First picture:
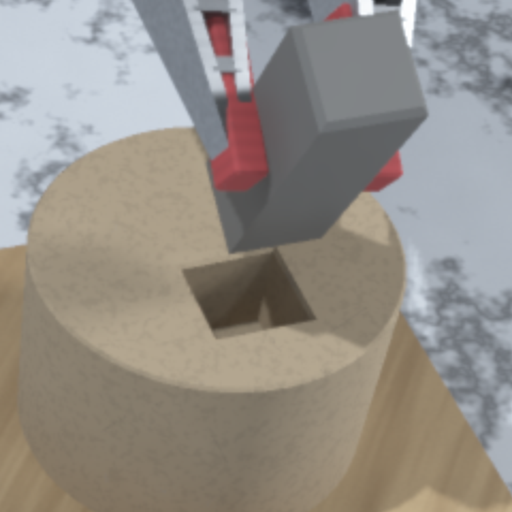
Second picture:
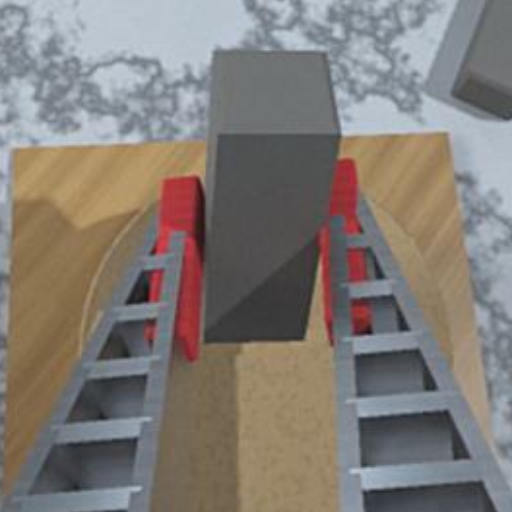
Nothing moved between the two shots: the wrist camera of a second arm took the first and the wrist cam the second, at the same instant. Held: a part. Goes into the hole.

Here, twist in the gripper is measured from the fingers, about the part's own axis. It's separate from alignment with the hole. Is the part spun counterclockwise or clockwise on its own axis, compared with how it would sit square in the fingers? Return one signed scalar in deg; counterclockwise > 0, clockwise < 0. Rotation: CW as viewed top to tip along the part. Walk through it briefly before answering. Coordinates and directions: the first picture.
Across its tip, its midline runs from (251, 164) to (271, 242)
Square in the fingers, that would run from (254, 164) to (268, 243)
So it's rolled about 4° counterclockwise
Final answer: +4

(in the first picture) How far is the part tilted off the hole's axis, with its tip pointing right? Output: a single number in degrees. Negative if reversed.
-11

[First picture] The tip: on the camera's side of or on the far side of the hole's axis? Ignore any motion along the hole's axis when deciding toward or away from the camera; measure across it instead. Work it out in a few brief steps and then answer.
Tip at (261, 203), hole at (245, 291)
Gap along the axis ≈ 13.5 mm
Pushed straight in, it lands at (249, 263)
Its miss has a component of 28.7 px away from the camera
Scale that way ≈ 4.17 px/mm
Offset = 28.7 / 4.17 = 6.9 mm
Final answer: far side

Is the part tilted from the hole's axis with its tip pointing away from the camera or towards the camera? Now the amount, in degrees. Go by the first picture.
away, 24°
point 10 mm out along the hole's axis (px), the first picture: (254, 248)
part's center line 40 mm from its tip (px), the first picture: (342, 93)
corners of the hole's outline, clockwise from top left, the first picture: (181, 266), (273, 249), (311, 317), (216, 336)
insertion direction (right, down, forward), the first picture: [-0.01, 0.61, 0.80]
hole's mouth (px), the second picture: (259, 278)
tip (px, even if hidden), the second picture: (250, 303)
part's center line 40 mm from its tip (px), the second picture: (270, 128)
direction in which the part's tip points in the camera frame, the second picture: [-0.08, 0.77, 0.63]
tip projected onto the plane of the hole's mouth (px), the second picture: (244, 315)

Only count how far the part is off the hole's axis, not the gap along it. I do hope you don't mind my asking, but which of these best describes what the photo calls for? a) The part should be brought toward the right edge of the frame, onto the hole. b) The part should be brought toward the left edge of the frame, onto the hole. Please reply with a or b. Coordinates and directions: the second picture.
a

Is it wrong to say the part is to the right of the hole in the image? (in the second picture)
Yes
